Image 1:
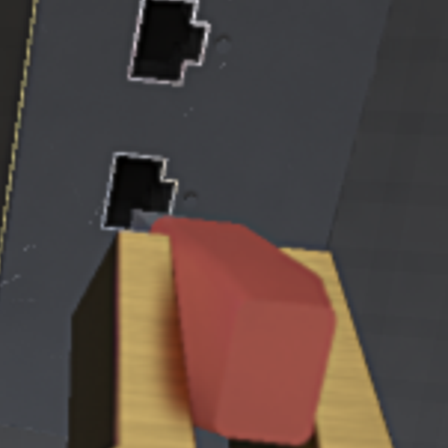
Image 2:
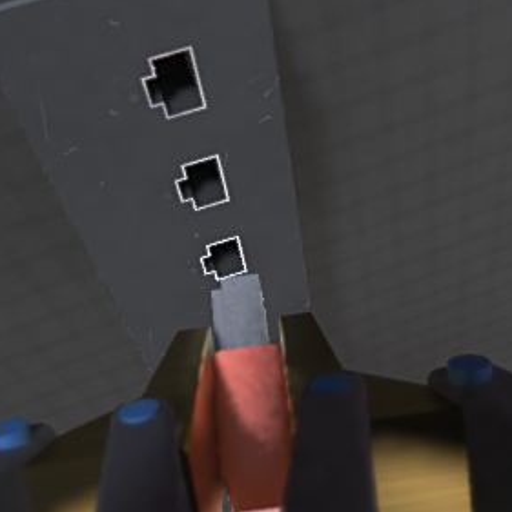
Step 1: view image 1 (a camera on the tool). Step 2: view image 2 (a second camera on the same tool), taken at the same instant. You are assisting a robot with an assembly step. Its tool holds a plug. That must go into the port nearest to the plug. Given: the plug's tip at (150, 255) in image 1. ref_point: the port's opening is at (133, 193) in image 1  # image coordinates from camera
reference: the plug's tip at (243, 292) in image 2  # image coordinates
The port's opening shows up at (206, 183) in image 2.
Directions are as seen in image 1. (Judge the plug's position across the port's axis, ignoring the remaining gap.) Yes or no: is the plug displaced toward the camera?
Yes
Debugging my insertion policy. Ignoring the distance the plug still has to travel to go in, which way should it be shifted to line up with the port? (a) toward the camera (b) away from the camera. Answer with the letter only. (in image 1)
b
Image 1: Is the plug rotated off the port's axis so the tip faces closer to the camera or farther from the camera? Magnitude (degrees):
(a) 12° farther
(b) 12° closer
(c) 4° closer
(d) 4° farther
d
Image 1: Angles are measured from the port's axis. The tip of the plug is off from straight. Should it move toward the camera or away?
toward
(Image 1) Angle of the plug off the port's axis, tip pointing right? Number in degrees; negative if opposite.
-13
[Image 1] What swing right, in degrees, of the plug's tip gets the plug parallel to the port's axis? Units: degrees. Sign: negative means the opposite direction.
13
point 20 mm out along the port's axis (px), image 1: (141, 240)
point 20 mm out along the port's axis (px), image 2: (228, 247)
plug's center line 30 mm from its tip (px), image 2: (261, 454)
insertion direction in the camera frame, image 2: [-0.26, -0.71, 0.66]
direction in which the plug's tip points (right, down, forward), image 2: [-0.10, -0.83, 0.55]
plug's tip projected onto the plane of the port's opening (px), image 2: (207, 190)
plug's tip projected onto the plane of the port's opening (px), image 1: (136, 182)
